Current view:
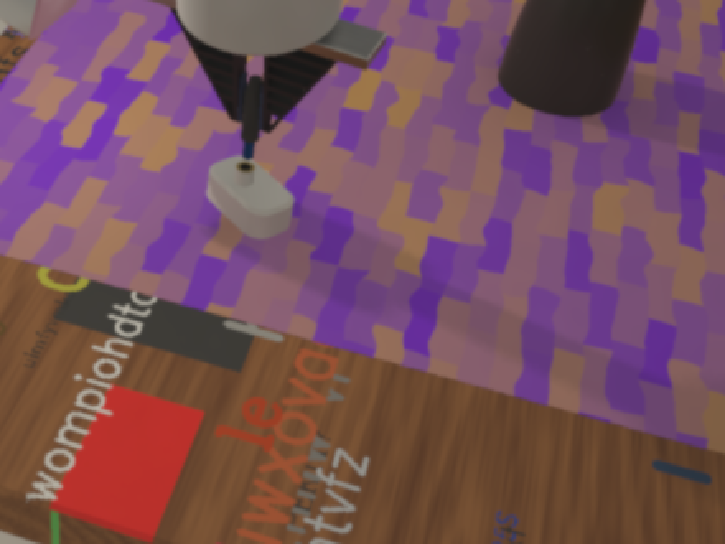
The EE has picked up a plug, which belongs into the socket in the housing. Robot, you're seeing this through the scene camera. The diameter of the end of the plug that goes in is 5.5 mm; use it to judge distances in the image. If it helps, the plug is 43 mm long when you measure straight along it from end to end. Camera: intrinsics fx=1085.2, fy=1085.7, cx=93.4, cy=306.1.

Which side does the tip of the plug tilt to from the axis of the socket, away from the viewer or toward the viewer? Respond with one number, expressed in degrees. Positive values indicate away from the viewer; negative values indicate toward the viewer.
-1

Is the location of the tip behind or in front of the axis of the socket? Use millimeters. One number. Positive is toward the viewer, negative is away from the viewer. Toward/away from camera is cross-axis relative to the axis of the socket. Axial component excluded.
-1

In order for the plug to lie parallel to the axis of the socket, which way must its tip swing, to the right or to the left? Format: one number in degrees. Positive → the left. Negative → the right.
2

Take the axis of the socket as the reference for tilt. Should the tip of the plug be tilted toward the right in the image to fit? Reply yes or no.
no

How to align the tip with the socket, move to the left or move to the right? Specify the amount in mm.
0 mm

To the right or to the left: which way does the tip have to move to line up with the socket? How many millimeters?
0 mm

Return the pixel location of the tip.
(247, 157)

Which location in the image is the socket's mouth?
(245, 167)

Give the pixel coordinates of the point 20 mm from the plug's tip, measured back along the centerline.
(251, 121)

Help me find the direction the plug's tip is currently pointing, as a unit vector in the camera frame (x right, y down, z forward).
[0.02, 0.72, 0.69]

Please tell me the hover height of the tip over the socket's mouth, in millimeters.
5 mm

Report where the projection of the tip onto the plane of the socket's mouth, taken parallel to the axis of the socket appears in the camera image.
(246, 166)
